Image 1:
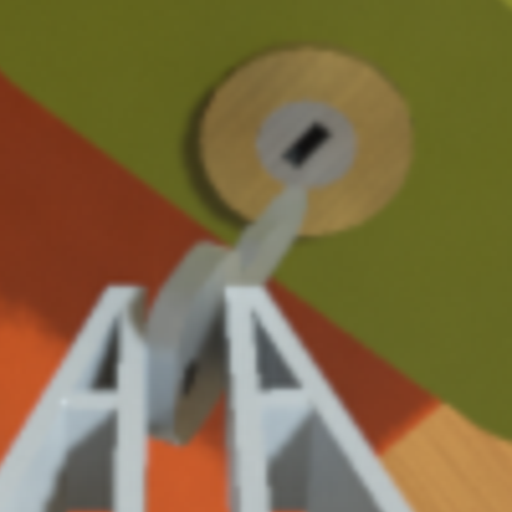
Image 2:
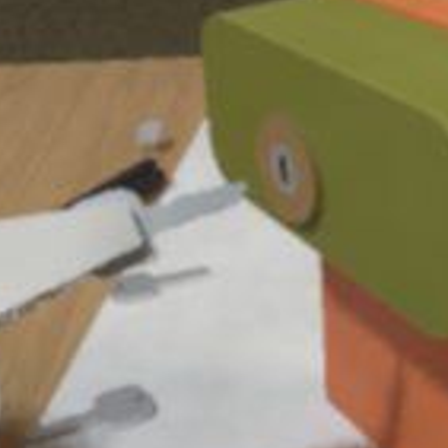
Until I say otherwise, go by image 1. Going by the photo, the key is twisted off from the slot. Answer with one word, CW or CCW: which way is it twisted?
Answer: CCW
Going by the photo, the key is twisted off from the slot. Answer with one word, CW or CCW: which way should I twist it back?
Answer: CW
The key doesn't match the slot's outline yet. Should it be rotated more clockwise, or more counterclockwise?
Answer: It should be rotated more clockwise.
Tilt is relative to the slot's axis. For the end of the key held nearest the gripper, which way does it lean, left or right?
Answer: left
